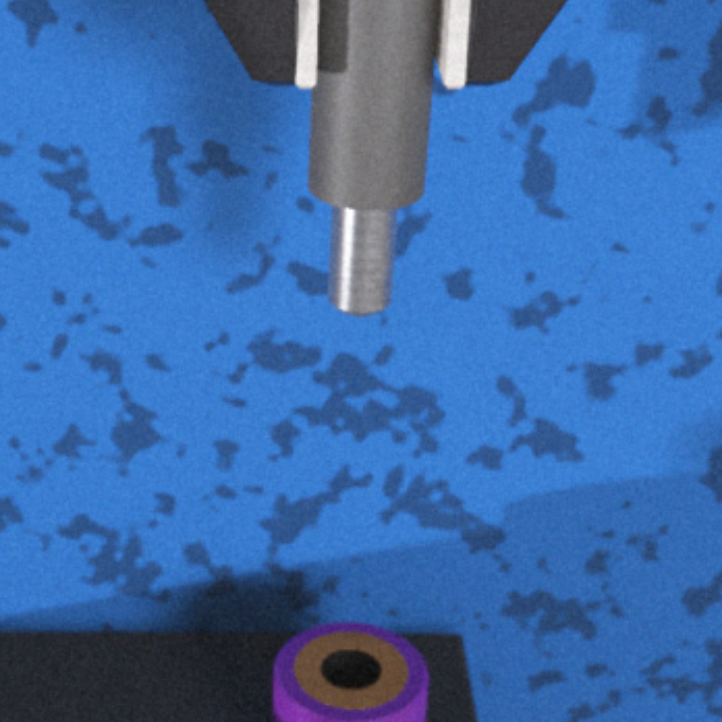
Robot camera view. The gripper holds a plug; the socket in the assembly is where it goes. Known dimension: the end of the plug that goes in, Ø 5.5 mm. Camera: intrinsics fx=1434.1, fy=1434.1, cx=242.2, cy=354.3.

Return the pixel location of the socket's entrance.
(350, 669)
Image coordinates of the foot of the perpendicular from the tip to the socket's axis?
(367, 305)
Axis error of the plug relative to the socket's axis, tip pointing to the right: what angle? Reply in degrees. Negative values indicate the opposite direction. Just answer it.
-1
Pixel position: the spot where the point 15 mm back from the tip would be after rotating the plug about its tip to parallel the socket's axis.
(366, 141)
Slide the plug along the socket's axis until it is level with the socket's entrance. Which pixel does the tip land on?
(343, 670)
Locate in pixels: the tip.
(359, 306)
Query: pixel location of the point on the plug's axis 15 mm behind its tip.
(368, 141)
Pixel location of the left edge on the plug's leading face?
(336, 305)
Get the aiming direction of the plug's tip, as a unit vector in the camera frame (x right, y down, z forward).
[-0.01, 0.87, 0.49]
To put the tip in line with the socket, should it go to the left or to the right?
Right
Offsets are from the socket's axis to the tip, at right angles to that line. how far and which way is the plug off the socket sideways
1 mm left
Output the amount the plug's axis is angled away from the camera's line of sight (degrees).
63
